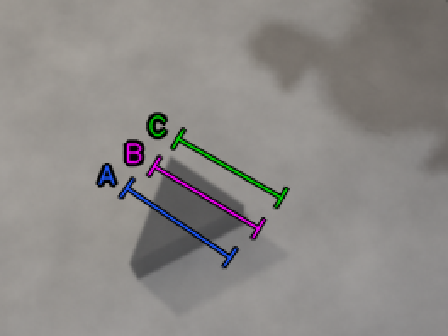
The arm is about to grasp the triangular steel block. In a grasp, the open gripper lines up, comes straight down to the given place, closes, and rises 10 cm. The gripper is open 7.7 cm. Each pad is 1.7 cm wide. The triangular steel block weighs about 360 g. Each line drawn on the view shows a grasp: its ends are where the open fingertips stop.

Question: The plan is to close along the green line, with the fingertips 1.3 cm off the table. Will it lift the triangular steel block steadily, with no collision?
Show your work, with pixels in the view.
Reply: Open fingertips: [178, 138] and [281, 197]
Way in: clear.
Between the pads: nothing. They close 1.0 cm to the side of it.
Answer: No
